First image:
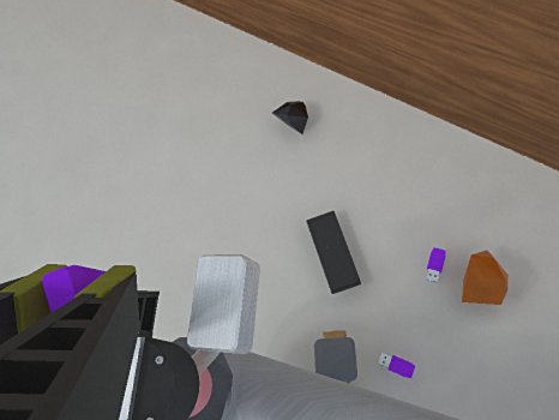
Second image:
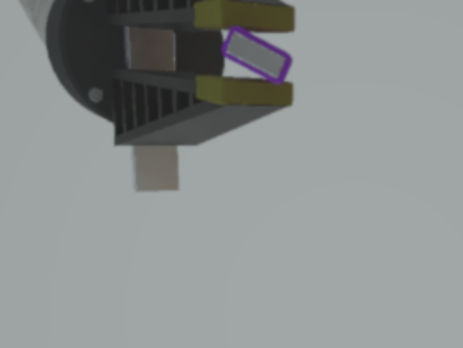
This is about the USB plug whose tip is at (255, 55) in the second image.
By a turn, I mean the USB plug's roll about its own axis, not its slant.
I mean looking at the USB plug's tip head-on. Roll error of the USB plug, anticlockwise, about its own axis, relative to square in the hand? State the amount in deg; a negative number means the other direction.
-23

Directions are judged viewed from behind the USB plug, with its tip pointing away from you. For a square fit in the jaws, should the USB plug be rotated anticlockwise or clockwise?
Clockwise
